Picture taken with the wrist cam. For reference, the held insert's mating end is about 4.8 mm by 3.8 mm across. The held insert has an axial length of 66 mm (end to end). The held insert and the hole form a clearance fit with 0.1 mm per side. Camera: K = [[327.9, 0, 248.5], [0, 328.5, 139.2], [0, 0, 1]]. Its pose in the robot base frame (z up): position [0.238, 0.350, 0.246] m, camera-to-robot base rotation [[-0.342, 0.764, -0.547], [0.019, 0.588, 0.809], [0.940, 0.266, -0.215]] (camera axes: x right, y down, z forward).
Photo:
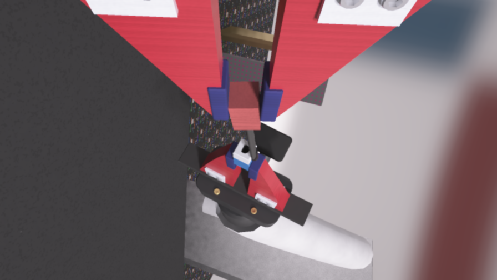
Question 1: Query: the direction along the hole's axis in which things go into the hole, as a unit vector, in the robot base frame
[-0.26, 0.96, -0.14]
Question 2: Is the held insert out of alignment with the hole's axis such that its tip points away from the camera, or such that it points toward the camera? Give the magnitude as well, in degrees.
3° toward
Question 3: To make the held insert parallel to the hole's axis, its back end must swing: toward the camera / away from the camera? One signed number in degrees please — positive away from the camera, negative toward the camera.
-3
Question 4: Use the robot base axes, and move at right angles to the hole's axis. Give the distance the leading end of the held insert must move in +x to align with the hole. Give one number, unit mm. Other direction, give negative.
-2.8
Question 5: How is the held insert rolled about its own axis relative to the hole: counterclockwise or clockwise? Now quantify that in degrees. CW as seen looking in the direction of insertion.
Can't tell exactly from this view: somewhere between 22° counterclockwise and 50° counterclockwise. A closer look or another angle would help.
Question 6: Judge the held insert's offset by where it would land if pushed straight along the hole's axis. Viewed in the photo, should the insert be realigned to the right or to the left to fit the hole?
Left
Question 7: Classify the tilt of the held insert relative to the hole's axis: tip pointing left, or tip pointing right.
right
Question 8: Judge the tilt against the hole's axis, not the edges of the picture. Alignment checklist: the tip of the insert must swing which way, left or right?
left
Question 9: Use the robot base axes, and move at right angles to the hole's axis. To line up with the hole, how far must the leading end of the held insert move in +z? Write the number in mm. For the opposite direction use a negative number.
-6.3
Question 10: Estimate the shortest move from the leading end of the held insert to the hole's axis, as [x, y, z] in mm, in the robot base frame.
[-2.8, -1.7, -6.3]
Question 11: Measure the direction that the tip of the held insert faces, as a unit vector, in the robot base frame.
[-0.24, 0.97, -0.03]
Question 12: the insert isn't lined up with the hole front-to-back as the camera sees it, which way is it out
forward, toward the camera
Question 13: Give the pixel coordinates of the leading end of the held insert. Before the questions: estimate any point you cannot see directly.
[254, 157]
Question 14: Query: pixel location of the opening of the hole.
[245, 149]
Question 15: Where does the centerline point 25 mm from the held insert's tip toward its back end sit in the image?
[251, 139]
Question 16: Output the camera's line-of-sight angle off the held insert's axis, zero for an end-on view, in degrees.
20
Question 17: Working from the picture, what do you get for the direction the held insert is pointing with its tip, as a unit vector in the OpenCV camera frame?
[0.07, 0.38, 0.92]
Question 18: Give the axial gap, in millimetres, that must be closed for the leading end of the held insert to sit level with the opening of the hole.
1.8 mm
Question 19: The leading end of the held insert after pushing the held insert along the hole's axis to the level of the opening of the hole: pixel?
[254, 158]
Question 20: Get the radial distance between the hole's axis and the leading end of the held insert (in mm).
7.1
